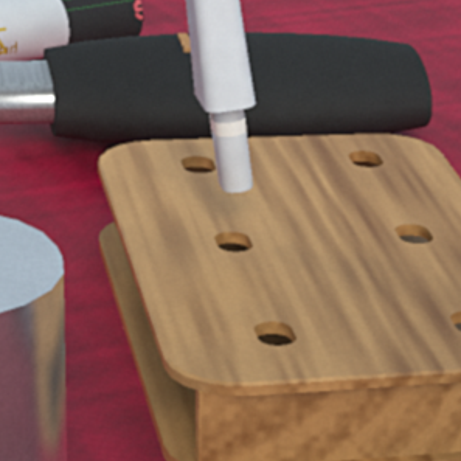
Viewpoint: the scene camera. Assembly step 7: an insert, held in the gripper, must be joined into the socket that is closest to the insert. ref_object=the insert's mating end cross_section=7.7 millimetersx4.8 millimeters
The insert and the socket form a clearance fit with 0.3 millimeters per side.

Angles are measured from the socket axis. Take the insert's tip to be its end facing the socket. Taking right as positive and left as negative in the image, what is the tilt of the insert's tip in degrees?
8°
